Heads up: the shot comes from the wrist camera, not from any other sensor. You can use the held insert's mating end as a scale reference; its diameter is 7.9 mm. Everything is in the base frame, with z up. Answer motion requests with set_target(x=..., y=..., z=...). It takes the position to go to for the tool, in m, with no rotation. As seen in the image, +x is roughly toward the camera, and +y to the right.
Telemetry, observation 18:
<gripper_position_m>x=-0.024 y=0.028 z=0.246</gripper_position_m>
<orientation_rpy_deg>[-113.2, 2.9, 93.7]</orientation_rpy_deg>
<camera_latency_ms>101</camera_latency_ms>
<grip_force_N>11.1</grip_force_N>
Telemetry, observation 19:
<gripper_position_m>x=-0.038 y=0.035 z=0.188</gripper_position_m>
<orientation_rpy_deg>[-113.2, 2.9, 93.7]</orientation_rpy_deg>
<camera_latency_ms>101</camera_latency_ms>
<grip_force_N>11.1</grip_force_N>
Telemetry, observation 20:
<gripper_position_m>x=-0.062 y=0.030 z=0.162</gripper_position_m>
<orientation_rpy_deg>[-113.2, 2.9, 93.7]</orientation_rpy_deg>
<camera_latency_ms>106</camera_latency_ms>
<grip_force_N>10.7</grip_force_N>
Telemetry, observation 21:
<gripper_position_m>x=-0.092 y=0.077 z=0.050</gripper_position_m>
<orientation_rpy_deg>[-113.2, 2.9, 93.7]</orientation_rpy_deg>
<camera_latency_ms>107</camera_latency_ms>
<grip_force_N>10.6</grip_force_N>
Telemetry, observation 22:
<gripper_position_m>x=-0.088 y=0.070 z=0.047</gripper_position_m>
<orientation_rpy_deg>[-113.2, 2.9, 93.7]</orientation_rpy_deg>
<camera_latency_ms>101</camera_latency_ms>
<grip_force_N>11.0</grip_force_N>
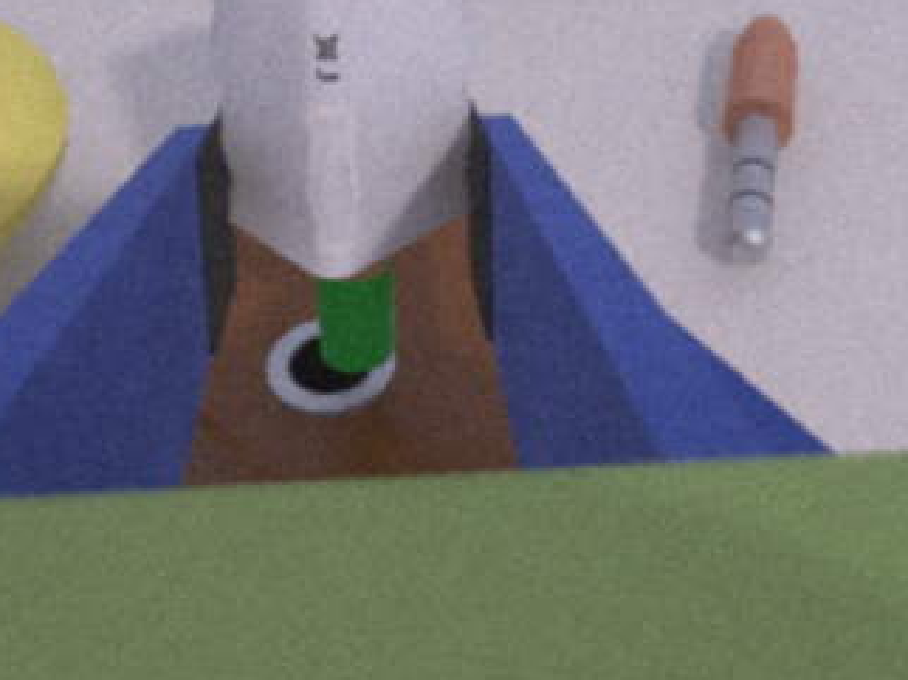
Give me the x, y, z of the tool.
x=-0.088 y=0.070 z=0.047
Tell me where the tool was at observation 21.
x=-0.092 y=0.077 z=0.050
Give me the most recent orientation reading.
[-113.2, 2.9, 93.7]
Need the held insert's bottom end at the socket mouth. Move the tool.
set_target(x=-0.092, y=0.066, z=0.041)
